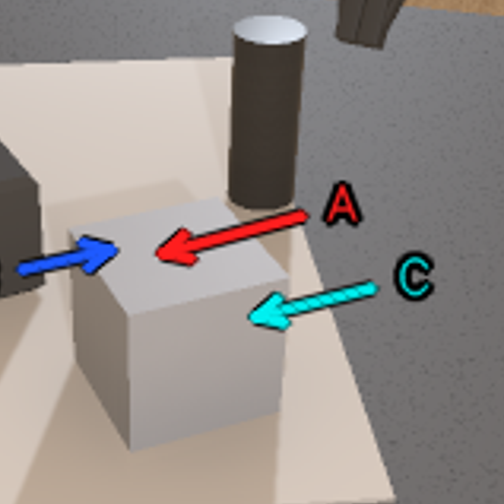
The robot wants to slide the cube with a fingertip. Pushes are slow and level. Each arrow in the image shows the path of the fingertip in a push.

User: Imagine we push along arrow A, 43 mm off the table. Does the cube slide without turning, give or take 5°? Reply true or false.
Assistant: false
